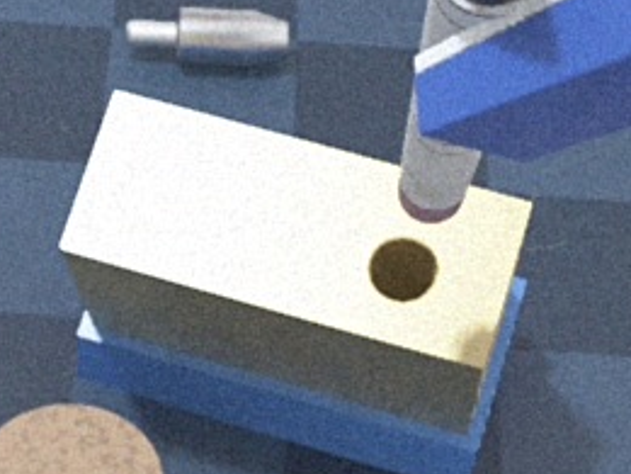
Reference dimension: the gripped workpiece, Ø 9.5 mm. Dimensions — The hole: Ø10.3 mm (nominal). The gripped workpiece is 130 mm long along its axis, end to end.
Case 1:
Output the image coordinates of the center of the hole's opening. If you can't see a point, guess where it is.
(402, 269)

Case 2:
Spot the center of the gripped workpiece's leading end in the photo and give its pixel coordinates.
(430, 192)

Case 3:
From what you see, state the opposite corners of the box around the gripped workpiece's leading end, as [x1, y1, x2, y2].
[404, 166, 457, 218]

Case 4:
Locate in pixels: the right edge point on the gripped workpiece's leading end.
(457, 194)

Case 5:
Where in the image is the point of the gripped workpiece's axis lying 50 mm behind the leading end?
(450, 116)

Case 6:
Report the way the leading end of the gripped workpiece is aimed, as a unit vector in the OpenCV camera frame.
[0.11, 0.12, 0.99]

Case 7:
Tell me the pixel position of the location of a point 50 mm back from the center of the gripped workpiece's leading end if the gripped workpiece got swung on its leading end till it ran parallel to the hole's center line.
(447, 44)

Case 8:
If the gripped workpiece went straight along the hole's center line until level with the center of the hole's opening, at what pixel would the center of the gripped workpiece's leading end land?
(422, 266)

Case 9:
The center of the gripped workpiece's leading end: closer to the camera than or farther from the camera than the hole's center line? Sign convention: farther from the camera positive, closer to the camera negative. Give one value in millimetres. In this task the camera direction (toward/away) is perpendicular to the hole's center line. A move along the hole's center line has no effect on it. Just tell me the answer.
+0.8

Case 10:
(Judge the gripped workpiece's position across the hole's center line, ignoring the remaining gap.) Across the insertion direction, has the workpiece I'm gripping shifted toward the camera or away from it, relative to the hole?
It has shifted away from the camera.

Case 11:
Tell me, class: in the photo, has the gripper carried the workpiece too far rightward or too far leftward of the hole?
It has carried it too far rightward.

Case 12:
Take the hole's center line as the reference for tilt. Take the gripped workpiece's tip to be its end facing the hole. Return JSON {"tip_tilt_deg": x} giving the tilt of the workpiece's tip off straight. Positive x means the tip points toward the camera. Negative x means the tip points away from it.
{"tip_tilt_deg": -10}

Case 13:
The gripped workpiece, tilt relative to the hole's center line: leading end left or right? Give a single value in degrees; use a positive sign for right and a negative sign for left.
-1

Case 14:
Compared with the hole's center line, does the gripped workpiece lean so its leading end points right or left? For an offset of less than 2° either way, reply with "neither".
neither
